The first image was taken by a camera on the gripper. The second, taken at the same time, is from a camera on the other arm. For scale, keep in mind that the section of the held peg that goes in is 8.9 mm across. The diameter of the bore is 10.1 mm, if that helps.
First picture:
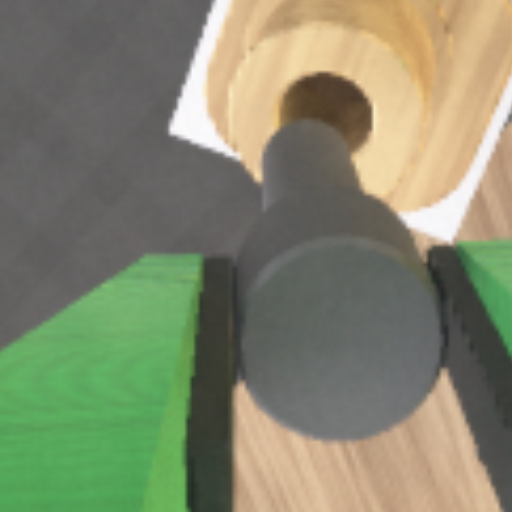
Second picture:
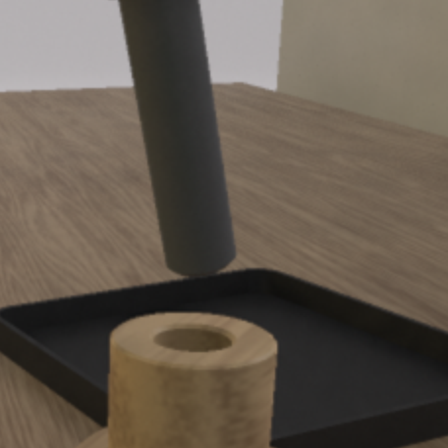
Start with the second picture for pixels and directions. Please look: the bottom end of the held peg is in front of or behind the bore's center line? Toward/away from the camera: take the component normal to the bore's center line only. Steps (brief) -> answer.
The second picture: leading end at [201, 264], bore at [192, 337]
The first picture: leading end at [305, 161], bore at [325, 119]
Let g be the gap along the axis, d the offset away from the second picture's camera, and s the offset to the right in the second picture
s ≈ 0.7 mm
In the second picture it looks 9.5 mm out along the axis: 0.94 g + 0.33 d = 9.5
In the first picture it looks 4.6 mm out along the axis: 0.37 g + 0.87 d + 0.31 s = 4.6
Solving: g = 9.8 mm, d = 0.9 mm
Final answer: behind
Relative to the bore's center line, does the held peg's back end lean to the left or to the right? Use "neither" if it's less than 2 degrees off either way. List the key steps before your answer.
Leading end at [201, 264]
30 mm back along its center line: [163, 32]
If it were straight, that would be at [214, 21]
The difference has a component of 49.2 px to the left
At about 8.74 px/mm, that's 49.2 / 8.74 = 5.6 mm
Its back end leans asin(5.6 / 30) = 11° that way, so its leading end points to the right
Final answer: left
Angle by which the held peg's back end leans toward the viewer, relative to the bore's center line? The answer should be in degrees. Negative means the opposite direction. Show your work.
If it were straight, the held peg would be seen about 75° from end-on
It's seen about 66° from end-on
Its back end leans 75 - 66 = 9° toward the viewer, so its leading end points away from the viewer
Final answer: 9
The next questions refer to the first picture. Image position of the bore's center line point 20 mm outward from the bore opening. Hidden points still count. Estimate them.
[297, 196]
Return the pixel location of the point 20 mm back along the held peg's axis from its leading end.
[316, 215]
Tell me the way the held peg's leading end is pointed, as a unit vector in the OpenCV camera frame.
[-0.06, -0.13, 0.99]
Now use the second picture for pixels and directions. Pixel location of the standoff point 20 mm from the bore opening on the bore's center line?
[199, 186]
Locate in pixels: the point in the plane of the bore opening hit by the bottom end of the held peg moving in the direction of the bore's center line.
[198, 335]
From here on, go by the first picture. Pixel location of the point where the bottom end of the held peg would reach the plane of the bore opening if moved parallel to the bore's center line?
[318, 126]
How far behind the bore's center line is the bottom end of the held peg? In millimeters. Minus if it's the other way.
1.0
